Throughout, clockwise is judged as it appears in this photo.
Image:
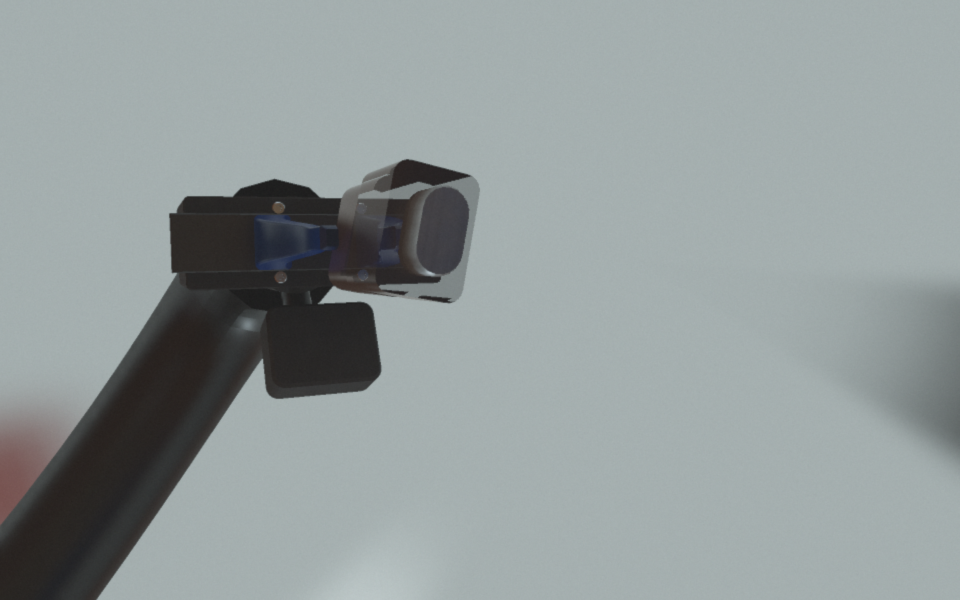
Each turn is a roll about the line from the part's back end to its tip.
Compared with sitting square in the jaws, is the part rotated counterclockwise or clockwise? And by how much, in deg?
clockwise, 12 deg
